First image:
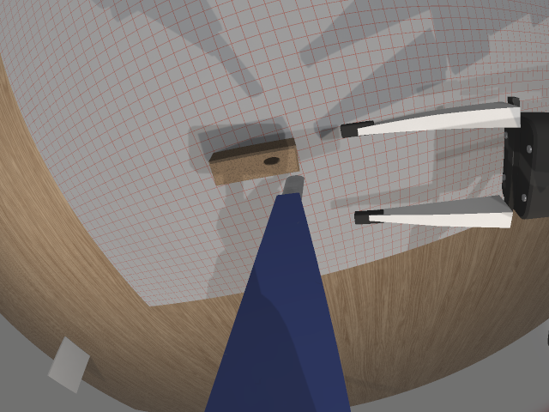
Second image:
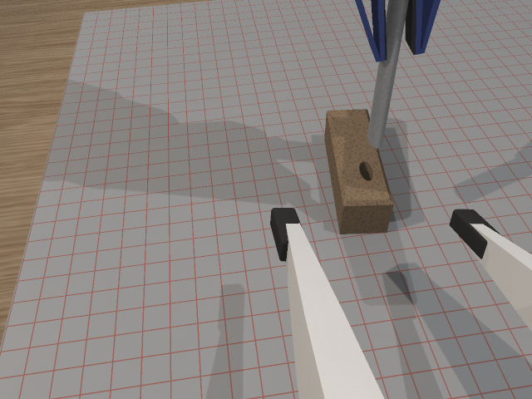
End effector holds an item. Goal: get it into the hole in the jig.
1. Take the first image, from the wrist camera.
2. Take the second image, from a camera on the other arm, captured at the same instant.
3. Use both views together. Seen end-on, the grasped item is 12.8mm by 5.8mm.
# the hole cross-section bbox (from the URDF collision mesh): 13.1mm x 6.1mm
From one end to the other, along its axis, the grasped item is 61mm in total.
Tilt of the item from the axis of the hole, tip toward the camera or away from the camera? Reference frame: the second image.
Toward
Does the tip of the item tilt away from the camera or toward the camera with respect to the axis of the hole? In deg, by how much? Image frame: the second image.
Toward, 10 deg
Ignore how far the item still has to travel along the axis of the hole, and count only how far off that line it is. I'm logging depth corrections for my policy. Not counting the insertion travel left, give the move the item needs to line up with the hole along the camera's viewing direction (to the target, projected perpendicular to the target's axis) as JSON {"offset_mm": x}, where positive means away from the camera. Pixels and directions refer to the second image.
{"offset_mm": 15.7}
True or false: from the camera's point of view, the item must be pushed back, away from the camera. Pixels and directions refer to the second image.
True
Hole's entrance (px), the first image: (271, 161)
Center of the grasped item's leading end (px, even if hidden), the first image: (295, 178)
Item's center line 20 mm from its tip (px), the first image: (292, 192)
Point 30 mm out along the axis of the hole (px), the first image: (272, 177)
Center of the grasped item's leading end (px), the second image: (374, 142)
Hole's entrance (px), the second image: (366, 170)
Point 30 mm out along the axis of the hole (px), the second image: (375, 120)
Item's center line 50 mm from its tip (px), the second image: (395, 17)
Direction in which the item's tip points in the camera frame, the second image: [-0.01, 0.79, 0.61]
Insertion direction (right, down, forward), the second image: [0.03, 0.68, 0.73]
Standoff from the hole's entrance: 3.10 cm
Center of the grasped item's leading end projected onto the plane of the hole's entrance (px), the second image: (365, 194)
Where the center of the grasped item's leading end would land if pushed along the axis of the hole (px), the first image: (291, 161)
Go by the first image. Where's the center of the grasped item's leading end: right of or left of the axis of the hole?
Right
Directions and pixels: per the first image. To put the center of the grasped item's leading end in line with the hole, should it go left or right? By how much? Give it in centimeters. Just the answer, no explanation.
Left, 1.56 cm
